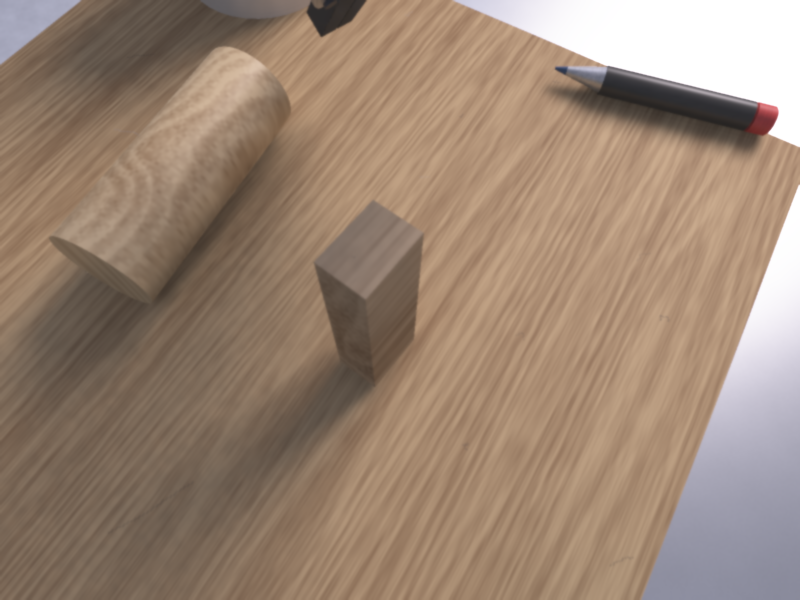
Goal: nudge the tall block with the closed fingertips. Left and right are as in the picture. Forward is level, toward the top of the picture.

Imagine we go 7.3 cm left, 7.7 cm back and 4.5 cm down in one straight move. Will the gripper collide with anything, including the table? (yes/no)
yes
